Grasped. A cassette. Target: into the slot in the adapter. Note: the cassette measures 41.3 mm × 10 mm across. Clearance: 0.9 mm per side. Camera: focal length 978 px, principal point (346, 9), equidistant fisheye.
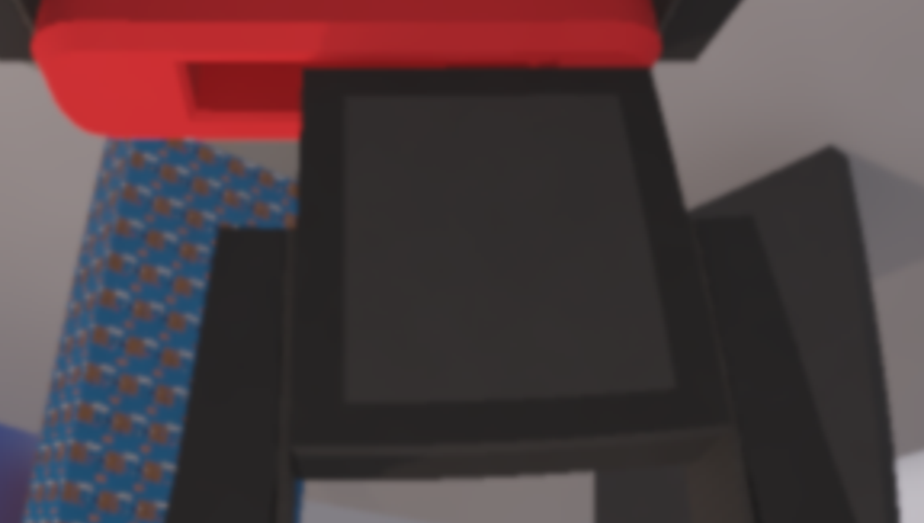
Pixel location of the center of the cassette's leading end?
(475, 89)

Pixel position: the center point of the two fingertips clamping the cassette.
(488, 259)

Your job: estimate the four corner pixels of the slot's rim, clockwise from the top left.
(182, 65), (550, 64), (535, 117), (195, 117)

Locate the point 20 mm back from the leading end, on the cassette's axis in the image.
(490, 233)

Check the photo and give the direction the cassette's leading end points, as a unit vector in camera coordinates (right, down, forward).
[0.00, -0.72, 0.69]

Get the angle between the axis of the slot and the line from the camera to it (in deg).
57

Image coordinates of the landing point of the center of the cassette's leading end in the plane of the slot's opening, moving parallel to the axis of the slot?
(475, 85)

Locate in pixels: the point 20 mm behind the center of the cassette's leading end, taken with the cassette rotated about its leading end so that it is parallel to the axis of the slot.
(488, 242)

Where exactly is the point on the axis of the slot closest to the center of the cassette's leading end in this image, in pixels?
(366, 97)

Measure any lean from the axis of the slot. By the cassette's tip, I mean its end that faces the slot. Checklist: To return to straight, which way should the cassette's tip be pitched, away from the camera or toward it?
The tip should be pitched 6° toward the camera.

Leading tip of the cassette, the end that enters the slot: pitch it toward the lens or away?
Toward the lens

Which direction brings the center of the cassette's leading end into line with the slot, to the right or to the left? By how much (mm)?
13 mm left

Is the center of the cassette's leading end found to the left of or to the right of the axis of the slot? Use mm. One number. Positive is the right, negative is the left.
+13

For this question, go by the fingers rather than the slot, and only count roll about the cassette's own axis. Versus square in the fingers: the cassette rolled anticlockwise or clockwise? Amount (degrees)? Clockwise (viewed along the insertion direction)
0°
